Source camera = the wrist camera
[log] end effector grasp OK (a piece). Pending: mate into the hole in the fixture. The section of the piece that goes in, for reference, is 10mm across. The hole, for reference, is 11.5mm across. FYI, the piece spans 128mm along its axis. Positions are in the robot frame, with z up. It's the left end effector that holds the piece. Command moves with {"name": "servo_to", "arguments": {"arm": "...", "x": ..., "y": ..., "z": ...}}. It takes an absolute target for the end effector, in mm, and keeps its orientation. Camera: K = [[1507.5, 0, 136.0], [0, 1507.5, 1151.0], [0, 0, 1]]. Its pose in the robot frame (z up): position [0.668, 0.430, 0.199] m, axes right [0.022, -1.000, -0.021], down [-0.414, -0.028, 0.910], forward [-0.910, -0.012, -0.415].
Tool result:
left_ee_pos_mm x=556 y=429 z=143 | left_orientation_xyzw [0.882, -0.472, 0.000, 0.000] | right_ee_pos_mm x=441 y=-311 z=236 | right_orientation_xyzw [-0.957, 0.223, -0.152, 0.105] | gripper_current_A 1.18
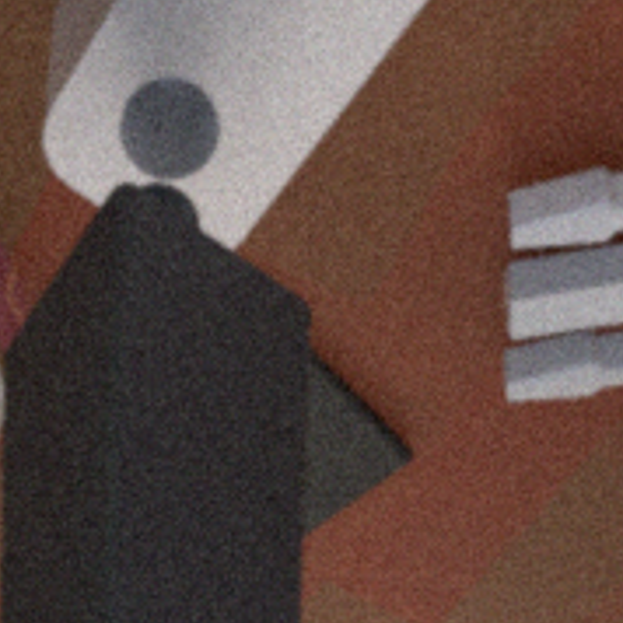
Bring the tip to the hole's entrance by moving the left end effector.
{"name": "servo_to", "arguments": {"arm": "left", "x": 559, "y": 428, "z": 132}}
